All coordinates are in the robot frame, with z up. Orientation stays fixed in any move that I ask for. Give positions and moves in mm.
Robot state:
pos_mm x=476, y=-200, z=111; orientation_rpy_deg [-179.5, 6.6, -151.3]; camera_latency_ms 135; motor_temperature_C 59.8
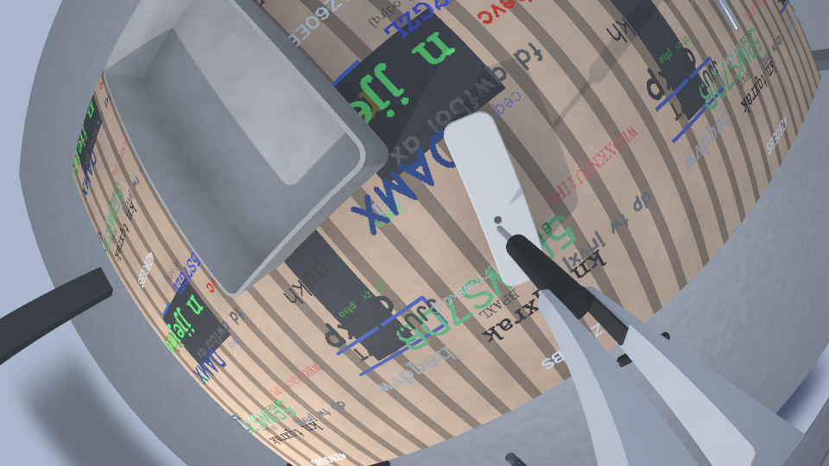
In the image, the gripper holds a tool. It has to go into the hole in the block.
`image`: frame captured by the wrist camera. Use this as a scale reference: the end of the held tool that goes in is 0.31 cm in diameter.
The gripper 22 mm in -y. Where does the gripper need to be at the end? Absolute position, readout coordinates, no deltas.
x=476, y=-222, z=111
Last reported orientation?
[-179.5, 6.6, -151.3]
